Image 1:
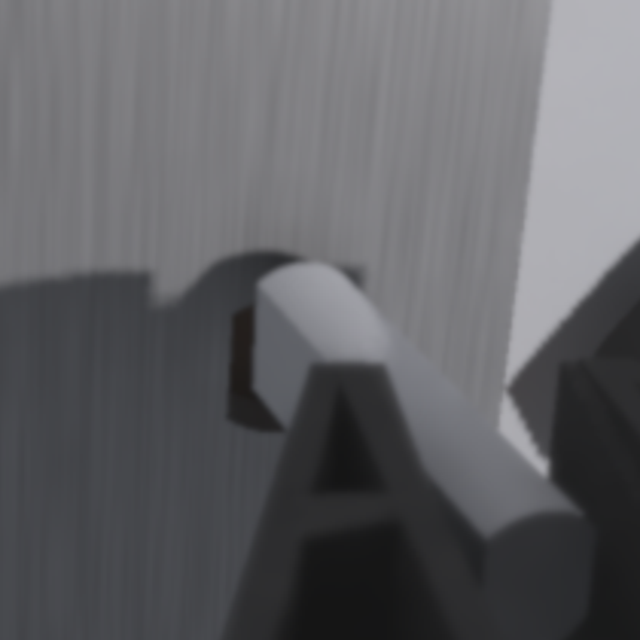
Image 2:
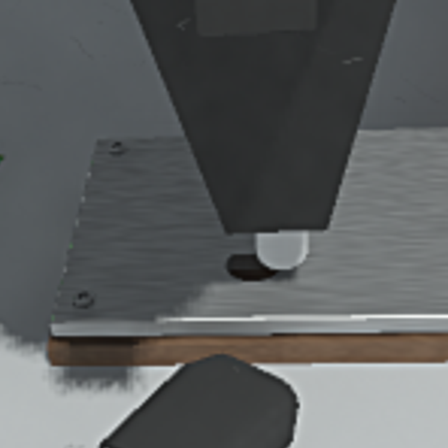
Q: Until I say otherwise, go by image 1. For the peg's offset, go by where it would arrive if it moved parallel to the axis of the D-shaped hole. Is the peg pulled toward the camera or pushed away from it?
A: pulled
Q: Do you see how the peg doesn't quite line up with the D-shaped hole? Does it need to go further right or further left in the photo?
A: It needs to go further left.
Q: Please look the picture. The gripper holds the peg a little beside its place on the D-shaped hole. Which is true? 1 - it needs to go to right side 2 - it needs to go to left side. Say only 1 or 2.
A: 2
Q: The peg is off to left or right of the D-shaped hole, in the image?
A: Right
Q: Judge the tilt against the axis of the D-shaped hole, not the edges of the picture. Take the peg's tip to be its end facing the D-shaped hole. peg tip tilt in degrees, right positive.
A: -18
